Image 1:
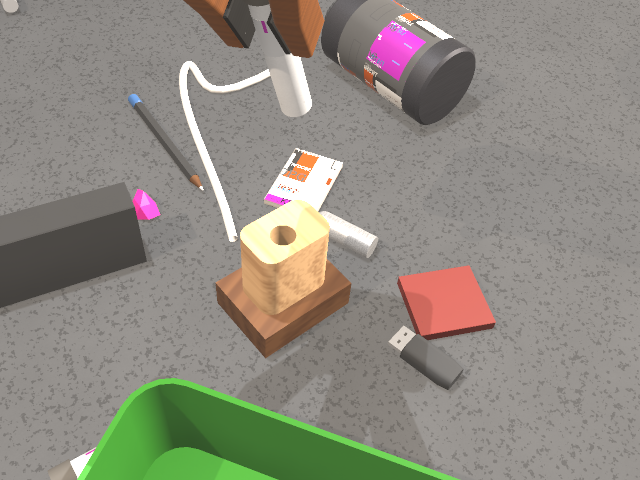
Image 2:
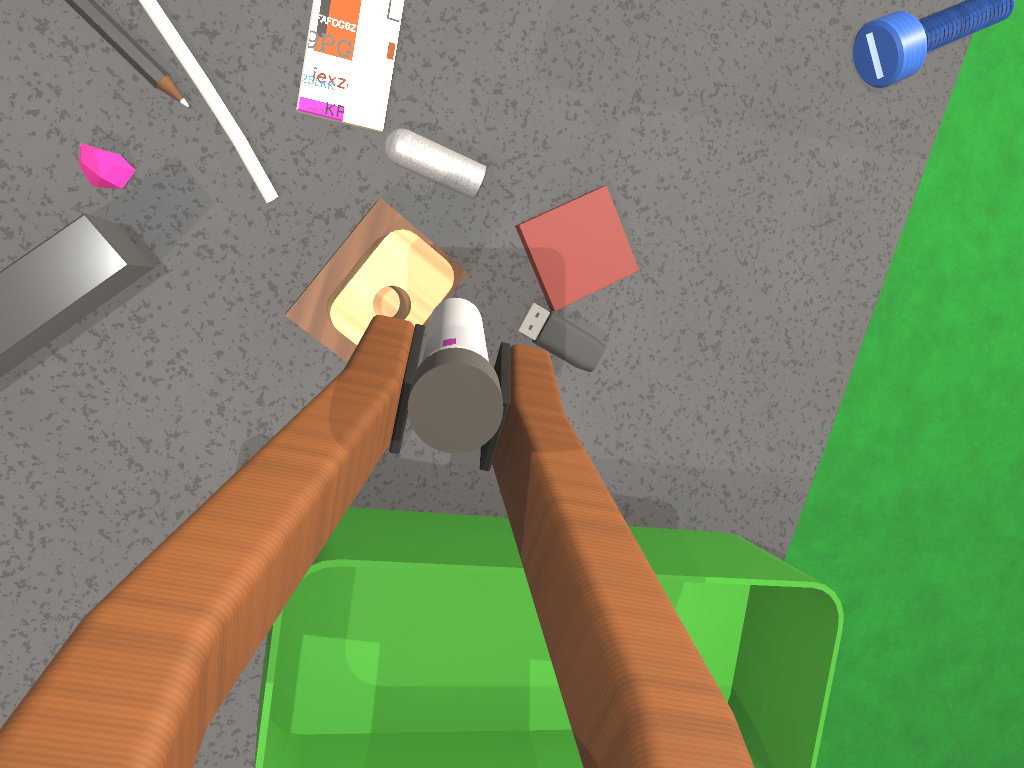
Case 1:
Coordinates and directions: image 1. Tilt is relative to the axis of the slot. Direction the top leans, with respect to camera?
Toward the camera.
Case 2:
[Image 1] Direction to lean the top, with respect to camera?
Away from the camera.
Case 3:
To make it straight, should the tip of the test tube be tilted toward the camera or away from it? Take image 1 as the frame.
The tip should be tilted 7° toward the camera.
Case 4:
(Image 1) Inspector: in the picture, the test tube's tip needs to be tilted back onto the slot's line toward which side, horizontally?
Left
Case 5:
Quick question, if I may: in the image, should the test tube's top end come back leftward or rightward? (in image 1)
It should come back 13° rightward.
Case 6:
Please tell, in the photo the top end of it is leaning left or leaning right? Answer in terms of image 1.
left
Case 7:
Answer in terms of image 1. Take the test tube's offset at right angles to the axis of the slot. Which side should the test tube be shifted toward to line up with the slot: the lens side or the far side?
the far side
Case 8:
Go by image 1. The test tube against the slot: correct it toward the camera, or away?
away
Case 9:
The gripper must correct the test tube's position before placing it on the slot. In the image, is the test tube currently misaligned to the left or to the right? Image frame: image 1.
To the right
